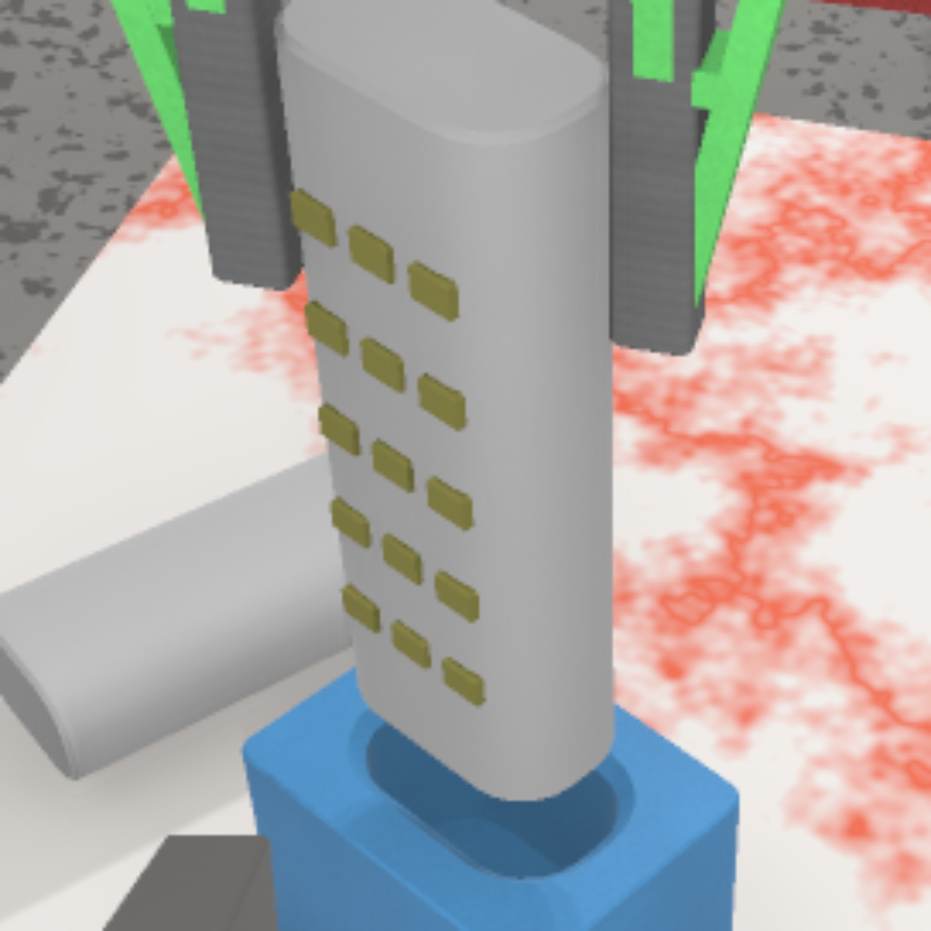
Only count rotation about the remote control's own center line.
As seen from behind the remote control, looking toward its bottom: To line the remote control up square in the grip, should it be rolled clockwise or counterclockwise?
Counterclockwise

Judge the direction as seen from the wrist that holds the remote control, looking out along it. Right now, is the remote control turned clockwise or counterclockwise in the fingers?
Clockwise

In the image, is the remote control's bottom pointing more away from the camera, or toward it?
Away

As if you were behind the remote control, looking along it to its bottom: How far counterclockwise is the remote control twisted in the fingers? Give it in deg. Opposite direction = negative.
-30

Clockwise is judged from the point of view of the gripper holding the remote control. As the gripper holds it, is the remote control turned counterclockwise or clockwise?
Clockwise
